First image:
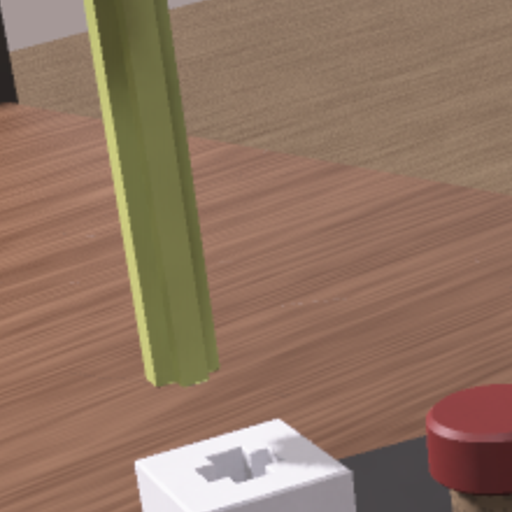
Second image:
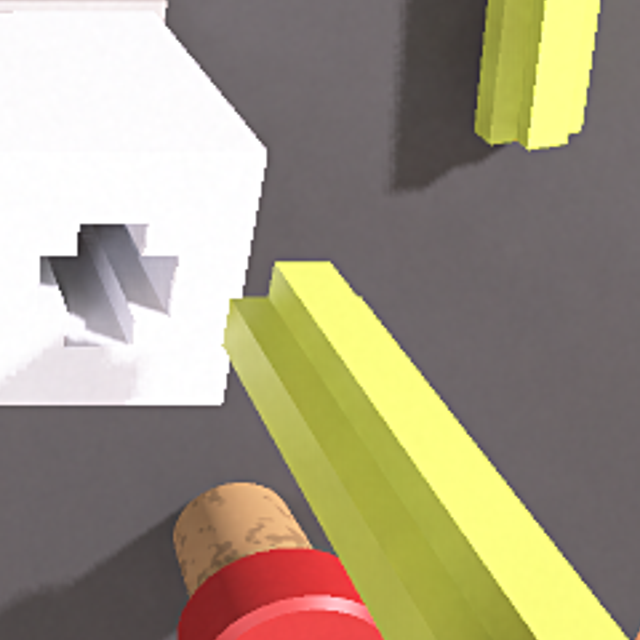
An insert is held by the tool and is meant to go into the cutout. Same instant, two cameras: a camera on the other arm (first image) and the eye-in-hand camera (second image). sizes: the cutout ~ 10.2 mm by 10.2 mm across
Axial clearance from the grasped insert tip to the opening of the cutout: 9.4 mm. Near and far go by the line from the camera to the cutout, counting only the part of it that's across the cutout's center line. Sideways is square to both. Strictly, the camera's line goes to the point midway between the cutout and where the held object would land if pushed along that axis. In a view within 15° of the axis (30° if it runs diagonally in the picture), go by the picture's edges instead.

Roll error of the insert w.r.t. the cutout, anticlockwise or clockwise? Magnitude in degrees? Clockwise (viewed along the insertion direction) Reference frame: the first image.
Clockwise, 0.1 degrees

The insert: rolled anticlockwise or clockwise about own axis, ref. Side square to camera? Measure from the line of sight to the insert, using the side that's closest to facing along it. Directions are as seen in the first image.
Anticlockwise

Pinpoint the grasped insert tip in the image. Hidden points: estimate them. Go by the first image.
(183, 375)

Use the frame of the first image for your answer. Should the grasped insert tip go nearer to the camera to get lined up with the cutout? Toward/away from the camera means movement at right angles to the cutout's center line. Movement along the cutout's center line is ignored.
Yes

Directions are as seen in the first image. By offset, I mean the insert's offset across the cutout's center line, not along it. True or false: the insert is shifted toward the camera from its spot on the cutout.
False

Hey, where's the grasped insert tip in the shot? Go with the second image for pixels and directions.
(289, 319)

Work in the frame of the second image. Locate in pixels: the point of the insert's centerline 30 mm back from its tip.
(460, 578)

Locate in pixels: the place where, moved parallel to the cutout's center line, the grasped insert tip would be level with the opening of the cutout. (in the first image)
(193, 441)

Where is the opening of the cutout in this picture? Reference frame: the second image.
(105, 287)

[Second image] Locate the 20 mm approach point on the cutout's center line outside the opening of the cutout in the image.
(162, 421)

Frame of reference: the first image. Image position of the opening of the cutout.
(239, 464)

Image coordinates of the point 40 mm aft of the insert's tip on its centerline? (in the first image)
(134, 60)

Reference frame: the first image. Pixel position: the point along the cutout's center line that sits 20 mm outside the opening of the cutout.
(218, 315)

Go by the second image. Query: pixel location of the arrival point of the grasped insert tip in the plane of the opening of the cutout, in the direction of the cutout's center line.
(252, 263)
